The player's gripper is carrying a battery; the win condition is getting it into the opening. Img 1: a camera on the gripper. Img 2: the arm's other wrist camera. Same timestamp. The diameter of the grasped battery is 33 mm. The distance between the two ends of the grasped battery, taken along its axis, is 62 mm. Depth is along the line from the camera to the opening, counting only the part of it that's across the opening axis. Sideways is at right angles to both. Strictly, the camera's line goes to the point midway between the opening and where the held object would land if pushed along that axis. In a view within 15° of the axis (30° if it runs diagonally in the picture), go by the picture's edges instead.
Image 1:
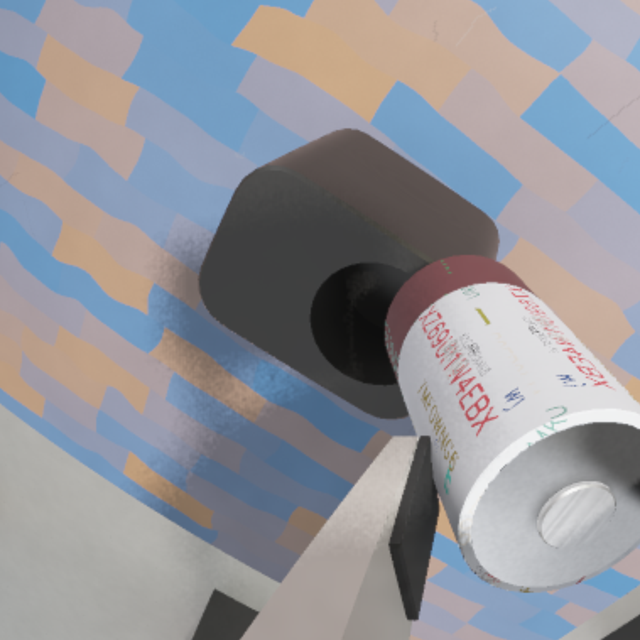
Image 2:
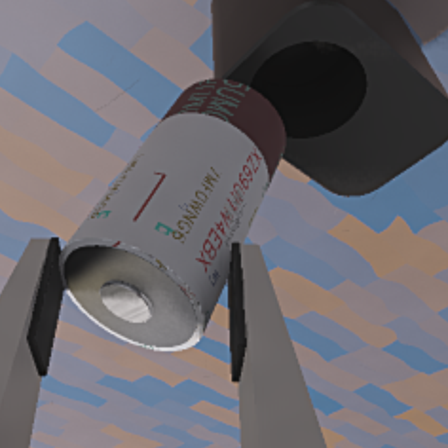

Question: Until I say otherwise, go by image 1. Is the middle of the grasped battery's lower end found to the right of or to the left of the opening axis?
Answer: Right

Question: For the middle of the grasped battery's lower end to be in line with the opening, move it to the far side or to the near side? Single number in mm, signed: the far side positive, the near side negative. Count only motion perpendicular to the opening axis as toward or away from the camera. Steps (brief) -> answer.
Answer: Image 1: tip at (460, 326), opening at (374, 326)
Image 2: tip at (227, 130), opening at (307, 93)
Let g be the gap along the axis, d the offset away from image 1's camera, and s the offset to the right in image 1
s ≈ 18.2 mm
In image 1 it looks -8.8 mm out along the axis: 0.5 g + 0.86 d - 0.11 s = -8.8
In image 2 it looks 4.1 mm out along the axis: 0.58 g - 0.55 d - 0.6 s = 4.1
Solving: g = 11.9 mm, d = -14.8 mm
So: 14.8

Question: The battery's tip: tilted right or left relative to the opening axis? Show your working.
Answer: Tip at (460, 326)
50 mm back along its center line: (545, 465)
If it were straight, that would be at (420, 477)
The difference has a component of 110.0 px right
At about 6.62 px/mm, that's 110.0 / 6.62 = 16.6 mm
Its back end leans asin(16.6 / 50) = 19° that way, so its tip points left
So: Left
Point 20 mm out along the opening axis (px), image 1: (352, 368)
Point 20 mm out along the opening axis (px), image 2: (318, 136)
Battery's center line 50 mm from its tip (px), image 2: (151, 259)
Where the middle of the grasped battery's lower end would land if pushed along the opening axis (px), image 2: (226, 105)
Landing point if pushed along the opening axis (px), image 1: (466, 304)
